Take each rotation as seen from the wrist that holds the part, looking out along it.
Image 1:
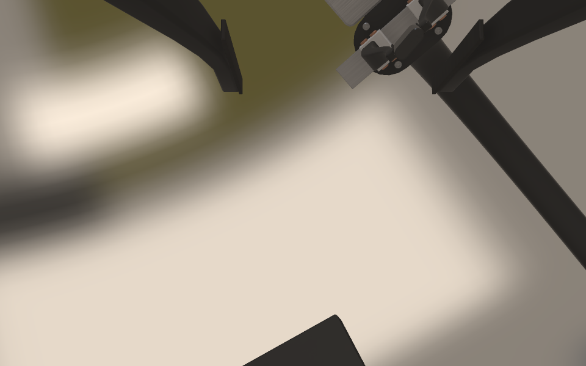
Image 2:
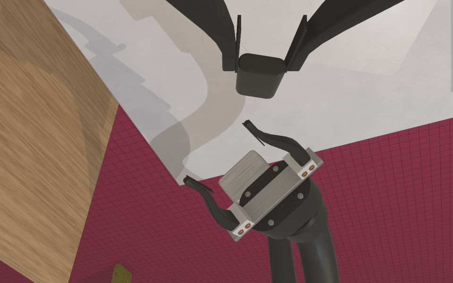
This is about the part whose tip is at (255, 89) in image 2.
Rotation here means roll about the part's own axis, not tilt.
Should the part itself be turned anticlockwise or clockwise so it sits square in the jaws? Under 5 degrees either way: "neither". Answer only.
anticlockwise
